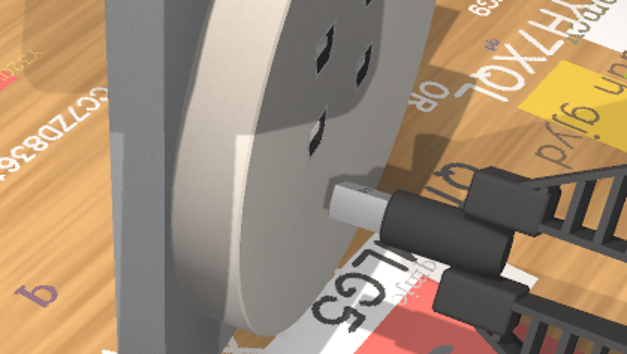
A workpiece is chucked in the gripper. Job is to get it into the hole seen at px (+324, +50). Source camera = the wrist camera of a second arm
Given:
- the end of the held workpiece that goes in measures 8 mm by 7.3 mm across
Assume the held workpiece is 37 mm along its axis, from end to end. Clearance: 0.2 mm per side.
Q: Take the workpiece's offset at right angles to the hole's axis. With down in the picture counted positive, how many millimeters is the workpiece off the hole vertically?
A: 28.0 mm
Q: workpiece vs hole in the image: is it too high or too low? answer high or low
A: low
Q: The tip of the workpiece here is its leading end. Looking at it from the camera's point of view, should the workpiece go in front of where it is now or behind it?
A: front
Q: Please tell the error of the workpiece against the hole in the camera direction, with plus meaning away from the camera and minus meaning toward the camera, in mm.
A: +26.0 mm
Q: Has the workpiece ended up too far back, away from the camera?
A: Yes
